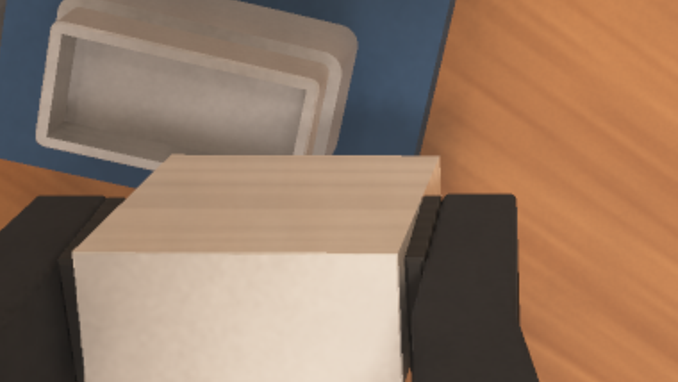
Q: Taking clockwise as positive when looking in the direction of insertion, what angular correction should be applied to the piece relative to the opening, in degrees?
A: 14.5°
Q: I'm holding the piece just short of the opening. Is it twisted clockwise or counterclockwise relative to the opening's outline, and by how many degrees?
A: Counterclockwise, 14.5 degrees.
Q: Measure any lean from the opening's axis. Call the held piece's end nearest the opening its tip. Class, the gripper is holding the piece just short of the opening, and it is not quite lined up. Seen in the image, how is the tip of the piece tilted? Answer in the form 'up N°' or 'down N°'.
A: down 3.2°
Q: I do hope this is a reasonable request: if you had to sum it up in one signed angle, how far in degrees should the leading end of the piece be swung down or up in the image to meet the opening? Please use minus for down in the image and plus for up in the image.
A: +3.2°
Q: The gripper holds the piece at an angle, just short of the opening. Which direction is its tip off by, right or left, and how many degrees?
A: Right, 1.7 degrees
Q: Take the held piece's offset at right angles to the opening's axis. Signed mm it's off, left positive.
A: -26 mm
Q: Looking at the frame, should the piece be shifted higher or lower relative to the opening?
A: Higher
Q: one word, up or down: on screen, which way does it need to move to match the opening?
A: up
